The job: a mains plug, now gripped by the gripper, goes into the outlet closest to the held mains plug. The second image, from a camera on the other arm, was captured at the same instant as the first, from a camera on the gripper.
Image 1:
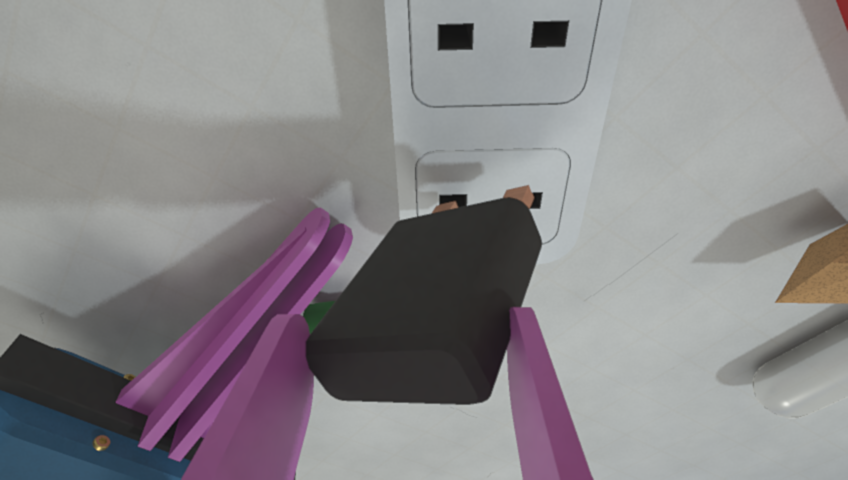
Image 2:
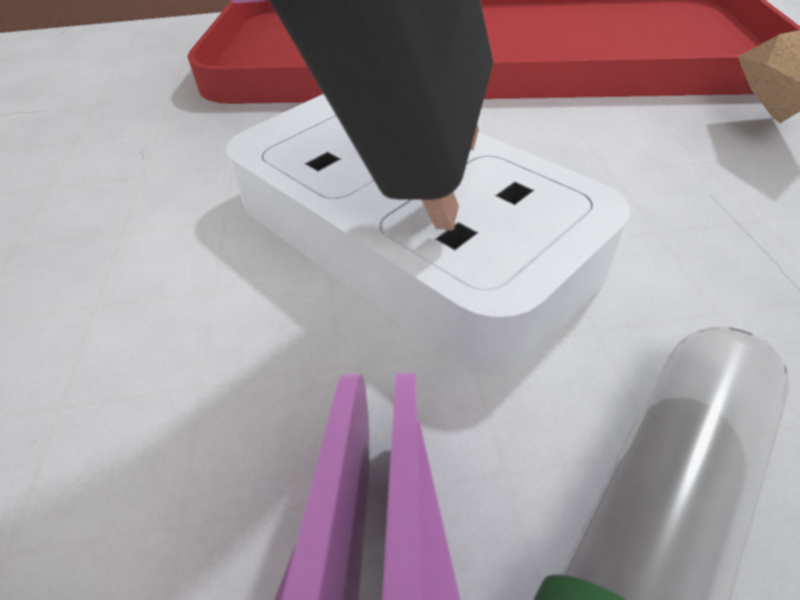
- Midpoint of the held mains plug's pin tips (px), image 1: (483, 200)
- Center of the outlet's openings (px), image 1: (490, 201)
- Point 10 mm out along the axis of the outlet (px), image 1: (494, 222)
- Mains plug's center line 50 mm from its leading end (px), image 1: (412, 328)
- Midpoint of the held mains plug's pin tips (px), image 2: (458, 179)
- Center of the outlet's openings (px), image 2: (486, 213)
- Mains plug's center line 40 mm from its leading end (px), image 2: (400, 21)
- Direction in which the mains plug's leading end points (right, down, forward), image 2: [0.33, 0.45, 0.83]
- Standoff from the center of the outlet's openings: 8 mm
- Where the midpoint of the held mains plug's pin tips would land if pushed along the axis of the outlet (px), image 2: (457, 209)
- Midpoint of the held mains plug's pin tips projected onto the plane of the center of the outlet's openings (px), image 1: (480, 184)
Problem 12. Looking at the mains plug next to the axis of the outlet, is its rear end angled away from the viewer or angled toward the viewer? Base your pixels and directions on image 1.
Toward
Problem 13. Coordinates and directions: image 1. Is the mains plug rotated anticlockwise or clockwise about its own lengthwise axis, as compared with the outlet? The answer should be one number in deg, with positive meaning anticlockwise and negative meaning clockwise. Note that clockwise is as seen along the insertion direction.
25.8
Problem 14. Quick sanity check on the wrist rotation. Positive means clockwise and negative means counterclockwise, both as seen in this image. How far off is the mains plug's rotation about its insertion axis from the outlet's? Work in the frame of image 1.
-25.8°
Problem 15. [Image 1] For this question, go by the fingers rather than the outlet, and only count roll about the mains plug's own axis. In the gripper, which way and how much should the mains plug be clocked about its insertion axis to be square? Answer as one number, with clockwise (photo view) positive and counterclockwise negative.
23.6°
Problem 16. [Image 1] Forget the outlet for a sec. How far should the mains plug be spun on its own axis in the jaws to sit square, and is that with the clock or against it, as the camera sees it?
23.6 degrees with the clock
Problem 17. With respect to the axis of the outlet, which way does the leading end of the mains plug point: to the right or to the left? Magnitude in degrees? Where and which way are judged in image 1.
Right, 21.3 deg
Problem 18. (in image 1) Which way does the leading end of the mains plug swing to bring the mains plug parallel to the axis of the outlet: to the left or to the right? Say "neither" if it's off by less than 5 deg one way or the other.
Left
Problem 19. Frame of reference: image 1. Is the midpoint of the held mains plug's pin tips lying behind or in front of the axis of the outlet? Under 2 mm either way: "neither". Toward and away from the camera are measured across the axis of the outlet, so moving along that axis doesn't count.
In front
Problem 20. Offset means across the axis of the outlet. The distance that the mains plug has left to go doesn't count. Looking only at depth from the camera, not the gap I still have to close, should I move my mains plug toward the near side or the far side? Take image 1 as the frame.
Toward the far side.
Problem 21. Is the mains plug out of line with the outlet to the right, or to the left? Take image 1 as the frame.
left
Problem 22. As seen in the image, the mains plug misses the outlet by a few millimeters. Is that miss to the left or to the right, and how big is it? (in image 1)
To the left, 2 mm
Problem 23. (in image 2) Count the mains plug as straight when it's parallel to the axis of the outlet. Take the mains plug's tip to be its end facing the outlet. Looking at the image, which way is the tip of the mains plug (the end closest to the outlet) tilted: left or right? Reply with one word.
right
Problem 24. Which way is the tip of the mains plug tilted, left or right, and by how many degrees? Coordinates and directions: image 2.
Right, 14.9 degrees
